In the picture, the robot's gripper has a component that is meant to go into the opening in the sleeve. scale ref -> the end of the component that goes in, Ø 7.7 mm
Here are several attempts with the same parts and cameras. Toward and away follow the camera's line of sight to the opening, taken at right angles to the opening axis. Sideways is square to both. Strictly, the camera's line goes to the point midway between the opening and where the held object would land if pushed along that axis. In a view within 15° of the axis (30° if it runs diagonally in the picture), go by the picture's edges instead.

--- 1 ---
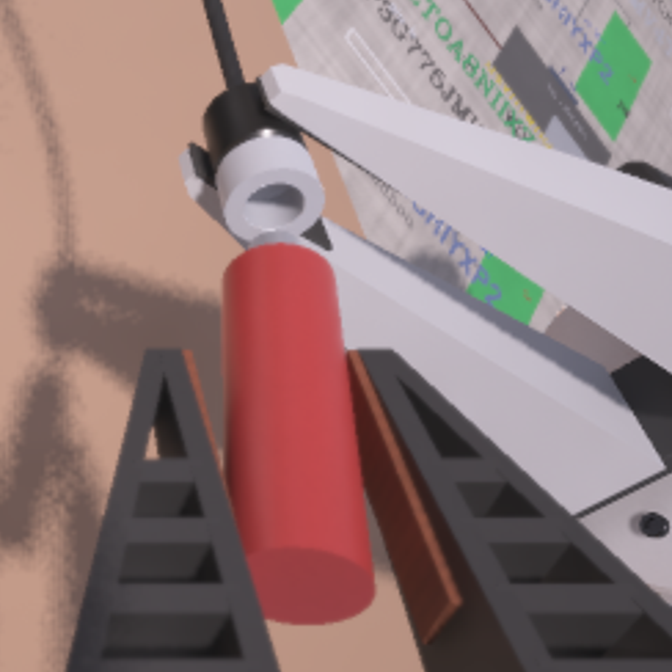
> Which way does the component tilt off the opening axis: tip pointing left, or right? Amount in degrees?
Right, 8.0 degrees

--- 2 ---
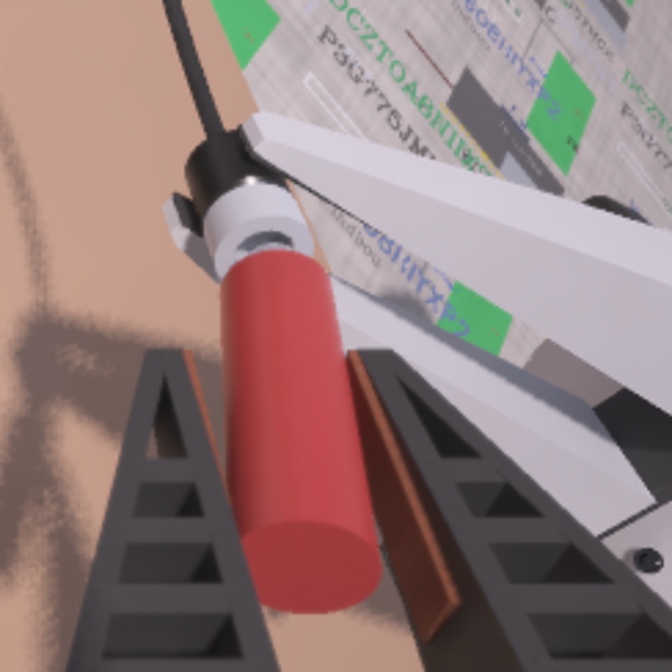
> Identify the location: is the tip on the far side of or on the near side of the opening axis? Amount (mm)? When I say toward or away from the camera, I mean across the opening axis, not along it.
Near side, 1.2 mm
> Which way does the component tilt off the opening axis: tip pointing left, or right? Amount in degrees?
Right, 9.1 degrees
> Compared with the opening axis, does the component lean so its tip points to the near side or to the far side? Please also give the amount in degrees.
Far side, 8.5 degrees
